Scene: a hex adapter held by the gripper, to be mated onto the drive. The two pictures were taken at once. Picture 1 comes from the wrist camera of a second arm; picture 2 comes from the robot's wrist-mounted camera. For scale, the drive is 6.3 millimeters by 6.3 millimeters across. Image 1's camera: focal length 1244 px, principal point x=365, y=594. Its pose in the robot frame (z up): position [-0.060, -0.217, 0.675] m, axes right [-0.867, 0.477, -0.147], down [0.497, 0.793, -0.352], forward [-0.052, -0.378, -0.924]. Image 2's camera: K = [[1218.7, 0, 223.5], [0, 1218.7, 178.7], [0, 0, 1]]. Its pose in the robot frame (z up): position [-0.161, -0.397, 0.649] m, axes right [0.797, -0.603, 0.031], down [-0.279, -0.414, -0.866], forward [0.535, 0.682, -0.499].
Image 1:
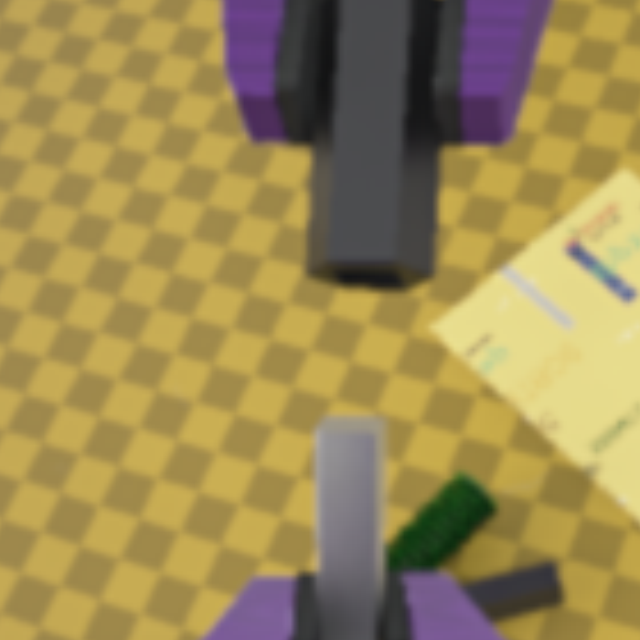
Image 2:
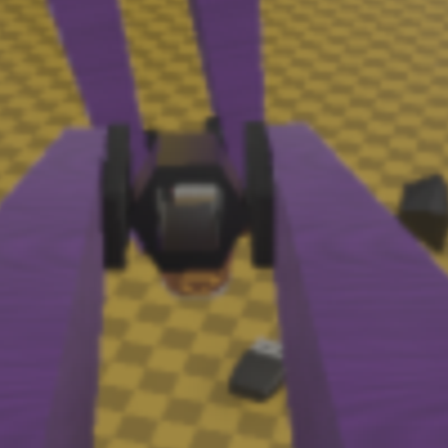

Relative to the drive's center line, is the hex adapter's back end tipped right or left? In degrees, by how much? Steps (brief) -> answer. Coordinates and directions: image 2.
Leading end at x=187, y=176
20 mm back along its center line: x=188, y=205
If it were straight, that would be at x=186, y=136
The difference has a component of 2.3 px right
At about 9.06 px/mm, that's 2.3 / 9.06 = 0.3 mm
Its back end leans asin(0.3 / 20) = 1° that way, so its leading end points left
So: right, 1°
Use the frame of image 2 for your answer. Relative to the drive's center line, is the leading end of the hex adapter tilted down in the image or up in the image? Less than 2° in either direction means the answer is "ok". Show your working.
Leading end at x=187, y=176
20 mm back along its center line: x=188, y=205
If it were straight, that would be at x=186, y=136
The difference has a component of 66.0 px down in the image
At about 8.82 px/mm, that's 66.0 / 8.82 = 7.5 mm
Its back end leans asin(7.5 / 20) = 22° that way, so its leading end points up in the image
So: up
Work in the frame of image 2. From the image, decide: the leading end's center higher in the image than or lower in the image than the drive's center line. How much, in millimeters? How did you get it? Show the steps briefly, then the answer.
Leading end at x=187, y=176, drive at x=196, y=173
Gap along the axis ≈ 14.0 mm
Pushed straight on, it lands at x=187, y=199
Its miss has a component of 25.8 px down in the image
Scale that way ≈ 7.08 px/mm
Offset = 25.8 / 7.08 = 3.6 mm
So: lower, 3.6 mm
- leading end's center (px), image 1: x=369, y=278
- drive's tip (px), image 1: x=351, y=424
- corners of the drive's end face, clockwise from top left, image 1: x=326, y=415, x=386, y=417, x=377, y=433, x=314, y=430
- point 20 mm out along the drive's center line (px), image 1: x=350, y=218
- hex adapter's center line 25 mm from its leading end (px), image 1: x=383, y=26
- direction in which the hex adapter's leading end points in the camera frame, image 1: [-0.06, 1.00, 0.01]
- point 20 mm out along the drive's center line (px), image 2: x=196, y=136
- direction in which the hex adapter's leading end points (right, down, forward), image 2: [-0.04, -0.16, 0.99]
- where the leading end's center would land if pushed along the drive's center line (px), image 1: x=368, y=415
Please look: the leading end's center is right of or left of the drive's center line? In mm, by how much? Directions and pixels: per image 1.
right, 1.8 mm
